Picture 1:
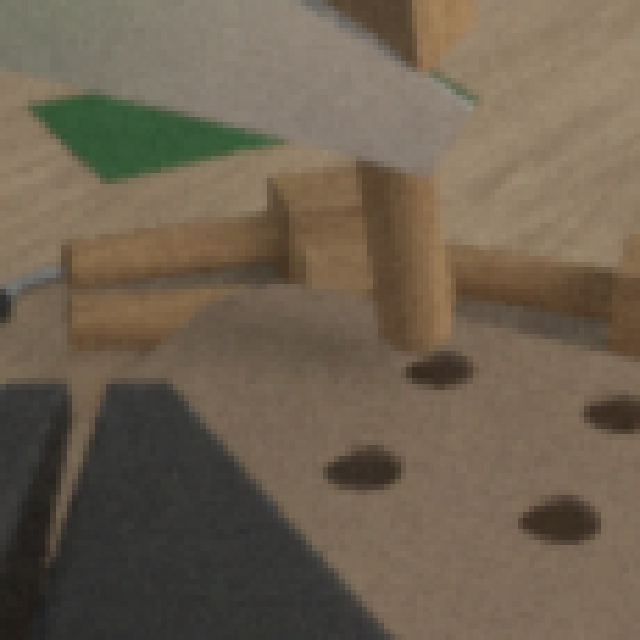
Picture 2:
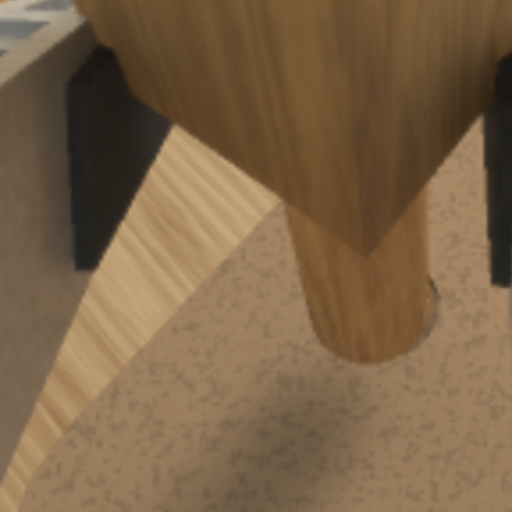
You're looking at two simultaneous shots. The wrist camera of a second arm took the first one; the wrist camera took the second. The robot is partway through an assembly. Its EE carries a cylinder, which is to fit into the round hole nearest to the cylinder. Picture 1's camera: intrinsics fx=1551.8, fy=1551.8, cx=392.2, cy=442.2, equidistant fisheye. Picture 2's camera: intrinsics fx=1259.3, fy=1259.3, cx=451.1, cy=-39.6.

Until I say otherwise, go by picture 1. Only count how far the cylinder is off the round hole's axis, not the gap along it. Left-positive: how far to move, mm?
-4.3 mm
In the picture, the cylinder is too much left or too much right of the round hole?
Too much left
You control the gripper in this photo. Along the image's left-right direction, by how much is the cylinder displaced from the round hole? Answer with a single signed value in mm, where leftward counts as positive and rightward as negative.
+4.3 mm
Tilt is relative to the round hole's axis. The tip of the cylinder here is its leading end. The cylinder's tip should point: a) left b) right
a
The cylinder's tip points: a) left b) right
b
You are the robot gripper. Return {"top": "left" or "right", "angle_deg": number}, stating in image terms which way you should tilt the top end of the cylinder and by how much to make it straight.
{"top": "right", "angle_deg": 8}
